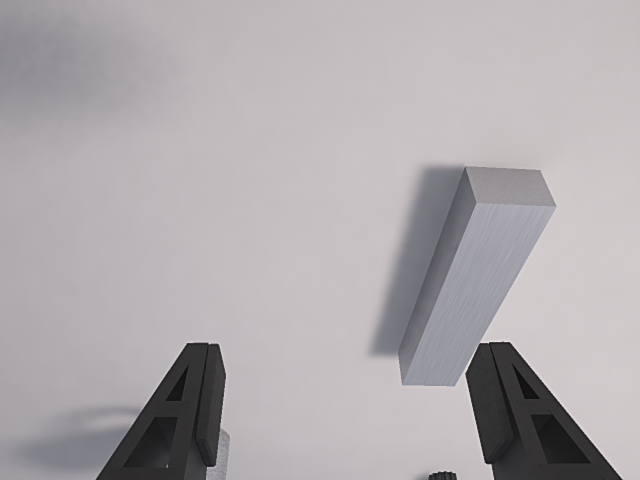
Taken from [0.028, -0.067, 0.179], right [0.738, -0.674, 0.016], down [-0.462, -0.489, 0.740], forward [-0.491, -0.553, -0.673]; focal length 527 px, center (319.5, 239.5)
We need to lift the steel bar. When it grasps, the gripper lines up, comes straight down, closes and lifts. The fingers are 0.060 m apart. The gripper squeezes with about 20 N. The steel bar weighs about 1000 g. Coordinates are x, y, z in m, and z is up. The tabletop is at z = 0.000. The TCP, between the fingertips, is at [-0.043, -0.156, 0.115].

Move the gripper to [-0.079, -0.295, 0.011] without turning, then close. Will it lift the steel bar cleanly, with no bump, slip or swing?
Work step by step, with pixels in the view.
Open fingertips: [397, 305] and [505, 305]
Their height above the table: 0.011 m
Way in: clear.
The fingers overlap it by 0.013 m from their tips.
Width at the pads: 0.034 m
Once gripped, the pads press on it head-on.
Weight: about 1000 g
Center of mass: [458, 296], 0.009 m horizontally from the middle of where it's gripped
The pads can hold that.
Answer: Yes.
